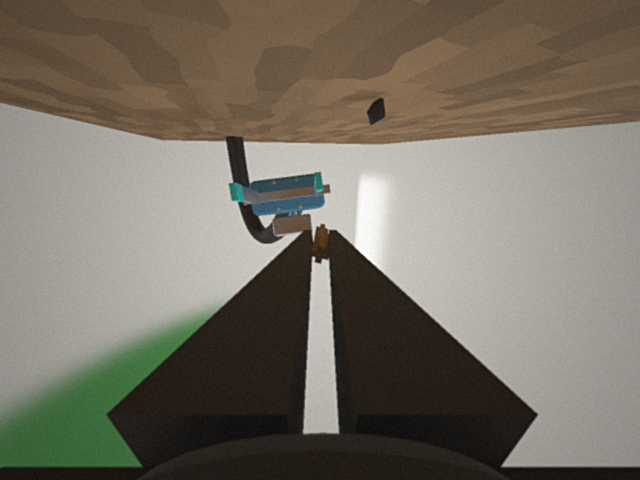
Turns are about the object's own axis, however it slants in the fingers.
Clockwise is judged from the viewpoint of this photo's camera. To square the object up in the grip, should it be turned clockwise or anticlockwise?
Anticlockwise
